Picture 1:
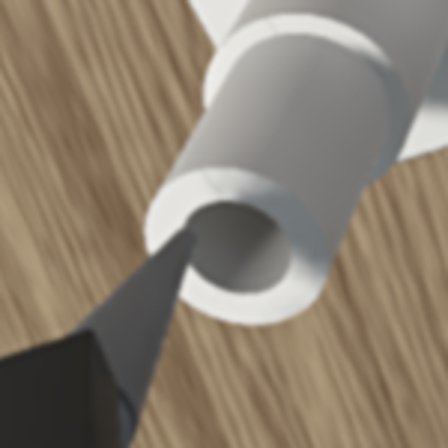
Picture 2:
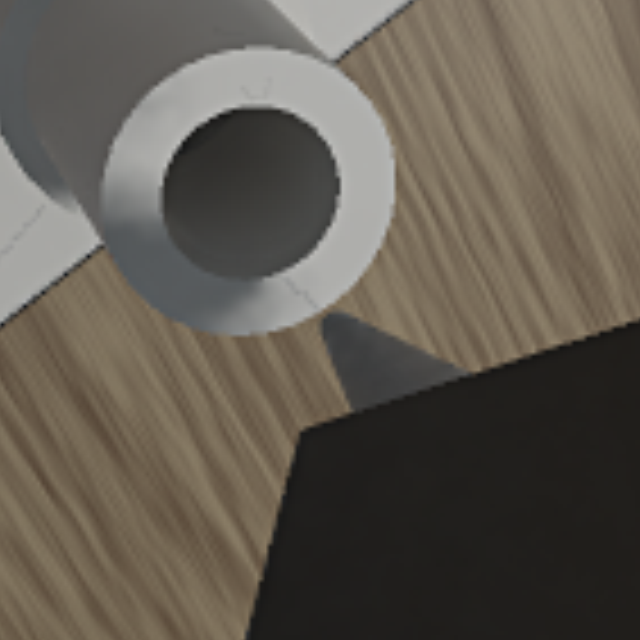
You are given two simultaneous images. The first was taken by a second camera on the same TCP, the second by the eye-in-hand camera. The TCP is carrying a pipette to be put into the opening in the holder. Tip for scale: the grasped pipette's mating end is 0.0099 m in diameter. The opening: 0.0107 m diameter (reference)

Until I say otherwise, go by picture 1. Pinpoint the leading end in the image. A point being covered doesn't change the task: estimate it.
x=185, y=237
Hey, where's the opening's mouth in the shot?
x=235, y=248
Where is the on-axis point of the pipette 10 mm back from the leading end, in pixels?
x=144, y=303
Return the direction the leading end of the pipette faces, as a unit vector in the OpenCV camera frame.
[0.42, -0.61, 0.68]
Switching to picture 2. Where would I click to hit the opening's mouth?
x=251, y=194
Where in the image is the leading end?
x=335, y=326
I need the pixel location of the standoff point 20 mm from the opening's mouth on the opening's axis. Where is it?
x=344, y=311
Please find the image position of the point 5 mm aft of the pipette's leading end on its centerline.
x=364, y=357
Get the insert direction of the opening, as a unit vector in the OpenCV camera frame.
[-0.35, -0.35, 0.87]
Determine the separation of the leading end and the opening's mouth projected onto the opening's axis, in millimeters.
7.5 mm
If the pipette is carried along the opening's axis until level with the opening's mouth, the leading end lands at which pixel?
x=301, y=282
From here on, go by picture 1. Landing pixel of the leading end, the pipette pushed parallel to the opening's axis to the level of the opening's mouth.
x=211, y=190
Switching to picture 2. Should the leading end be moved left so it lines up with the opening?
yes
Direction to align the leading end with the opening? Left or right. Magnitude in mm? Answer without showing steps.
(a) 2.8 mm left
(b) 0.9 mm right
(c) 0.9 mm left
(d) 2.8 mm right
a
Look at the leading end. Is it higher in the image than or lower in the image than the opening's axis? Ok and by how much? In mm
lower, 5.9 mm
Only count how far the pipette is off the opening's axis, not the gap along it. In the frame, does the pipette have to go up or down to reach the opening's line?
It has to go up in the frame.
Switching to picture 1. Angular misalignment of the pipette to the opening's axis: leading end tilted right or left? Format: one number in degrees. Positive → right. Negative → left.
2
